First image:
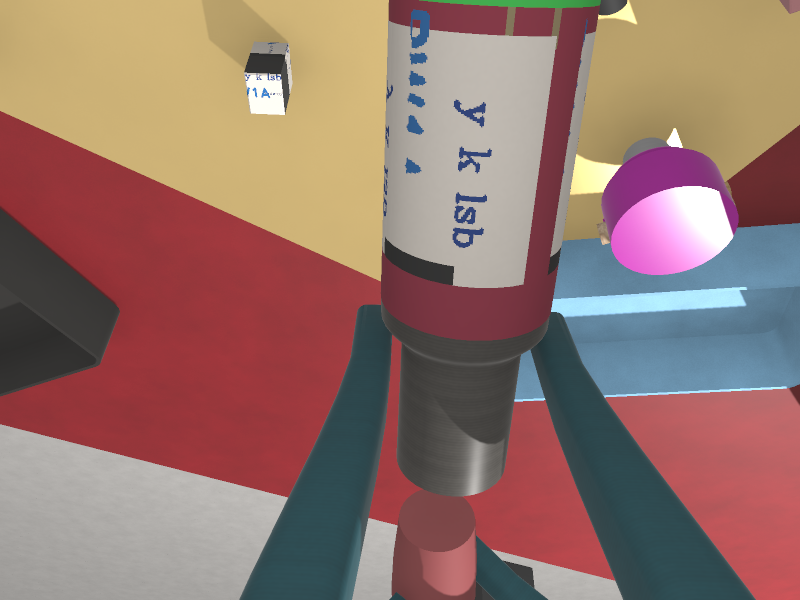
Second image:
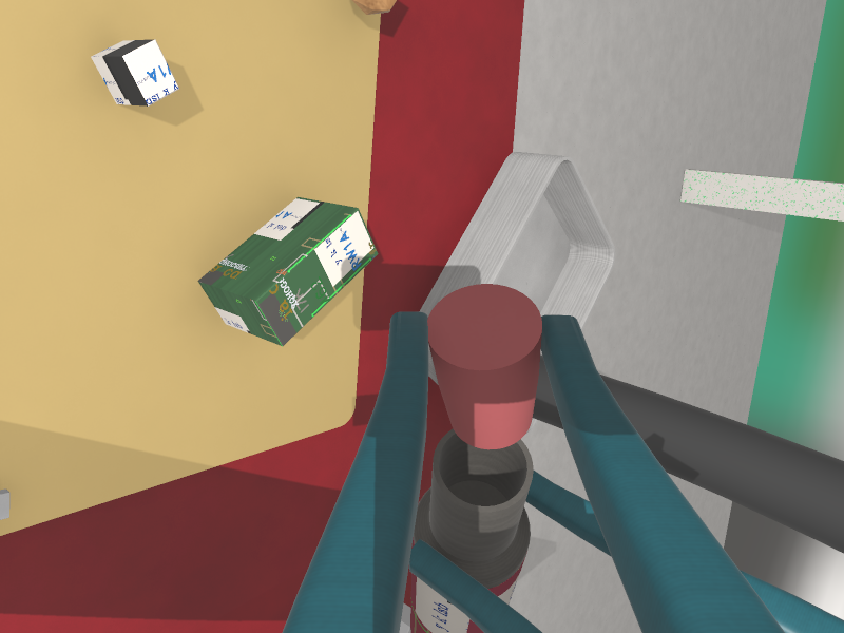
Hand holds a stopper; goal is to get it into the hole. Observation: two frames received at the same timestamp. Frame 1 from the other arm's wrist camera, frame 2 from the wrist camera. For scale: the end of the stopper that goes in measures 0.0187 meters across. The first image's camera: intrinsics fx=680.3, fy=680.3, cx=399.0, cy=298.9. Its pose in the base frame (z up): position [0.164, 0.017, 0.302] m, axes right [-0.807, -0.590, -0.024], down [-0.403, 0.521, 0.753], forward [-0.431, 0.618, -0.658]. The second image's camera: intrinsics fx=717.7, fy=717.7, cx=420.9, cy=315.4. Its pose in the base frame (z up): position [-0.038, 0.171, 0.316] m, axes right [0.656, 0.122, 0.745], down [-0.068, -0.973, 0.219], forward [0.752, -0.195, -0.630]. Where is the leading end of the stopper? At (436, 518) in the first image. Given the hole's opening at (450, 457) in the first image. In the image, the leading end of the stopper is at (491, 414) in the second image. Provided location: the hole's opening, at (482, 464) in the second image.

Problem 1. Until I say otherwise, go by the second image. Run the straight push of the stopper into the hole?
No. Tilt the stopper's tail end 8 deg to the right, pivoting on its leading end. Shift the stopper 0.19 cm nearer to the camera. Then guide it straight in.
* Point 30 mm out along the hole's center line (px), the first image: (440, 563)
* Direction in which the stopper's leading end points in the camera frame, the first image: [0.00, -0.81, -0.59]
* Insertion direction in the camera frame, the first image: [0.04, -0.89, -0.46]
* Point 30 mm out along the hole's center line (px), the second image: (497, 387)
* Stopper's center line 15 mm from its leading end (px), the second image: (487, 367)
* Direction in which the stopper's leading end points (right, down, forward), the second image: [0.12, 0.67, 0.73]
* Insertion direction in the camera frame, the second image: [-0.02, 0.63, 0.77]
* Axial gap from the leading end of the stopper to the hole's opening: 1.75 cm
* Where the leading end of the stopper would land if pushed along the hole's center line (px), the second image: (483, 456)
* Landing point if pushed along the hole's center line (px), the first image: (442, 453)
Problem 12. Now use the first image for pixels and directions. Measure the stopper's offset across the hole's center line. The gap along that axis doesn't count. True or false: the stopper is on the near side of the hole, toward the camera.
False
